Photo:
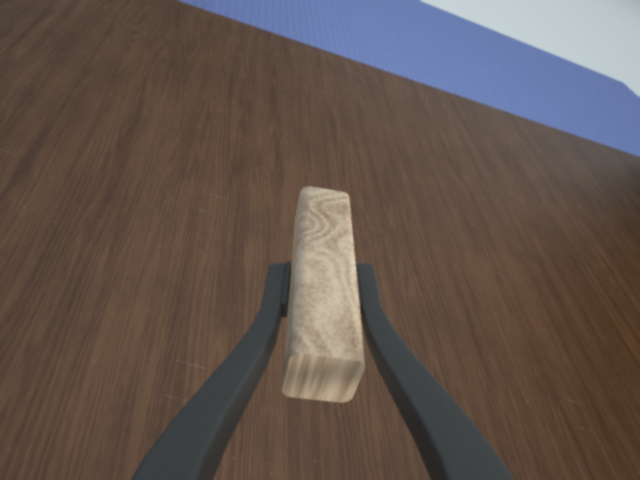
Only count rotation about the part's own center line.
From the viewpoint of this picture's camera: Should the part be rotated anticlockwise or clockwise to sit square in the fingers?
Anticlockwise
